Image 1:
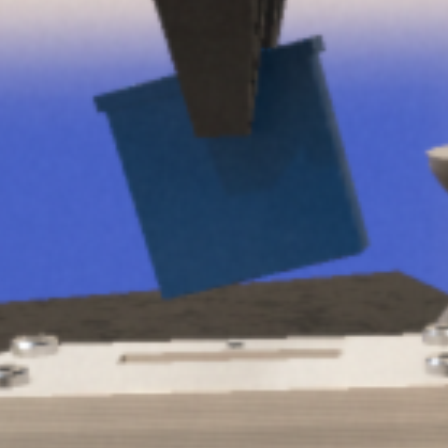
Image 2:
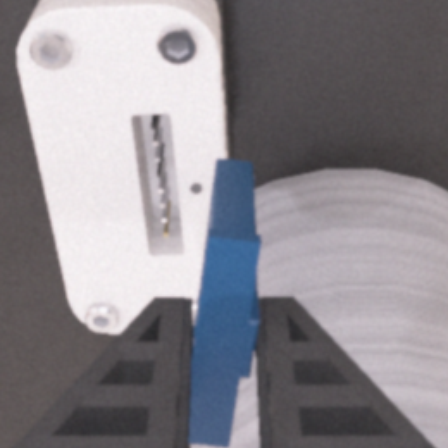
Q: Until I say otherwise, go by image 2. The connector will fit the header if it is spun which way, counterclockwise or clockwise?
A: counterclockwise
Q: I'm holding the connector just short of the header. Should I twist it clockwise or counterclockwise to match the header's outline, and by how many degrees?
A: Counterclockwise, 9.8 degrees.
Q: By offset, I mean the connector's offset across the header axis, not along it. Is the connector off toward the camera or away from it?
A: away
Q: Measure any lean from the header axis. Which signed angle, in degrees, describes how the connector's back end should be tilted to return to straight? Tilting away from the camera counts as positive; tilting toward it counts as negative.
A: +13.0°
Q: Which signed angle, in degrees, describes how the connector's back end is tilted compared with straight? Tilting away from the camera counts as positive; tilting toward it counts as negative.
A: -13.0°
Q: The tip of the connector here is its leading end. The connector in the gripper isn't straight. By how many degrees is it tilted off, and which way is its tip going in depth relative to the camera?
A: 13.0°, tip away from the camera
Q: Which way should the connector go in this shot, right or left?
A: It should go left.
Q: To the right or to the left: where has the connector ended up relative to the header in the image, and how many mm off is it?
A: To the right, 10.2 mm
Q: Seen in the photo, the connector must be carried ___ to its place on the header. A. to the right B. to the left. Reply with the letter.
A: B
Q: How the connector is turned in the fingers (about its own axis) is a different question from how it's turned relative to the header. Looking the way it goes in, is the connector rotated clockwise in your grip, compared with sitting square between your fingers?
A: Yes
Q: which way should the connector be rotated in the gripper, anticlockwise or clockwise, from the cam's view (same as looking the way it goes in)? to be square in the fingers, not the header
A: anticlockwise
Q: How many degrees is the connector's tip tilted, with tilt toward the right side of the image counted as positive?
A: 1.8°
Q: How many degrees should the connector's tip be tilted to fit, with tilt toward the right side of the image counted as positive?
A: -1.8°
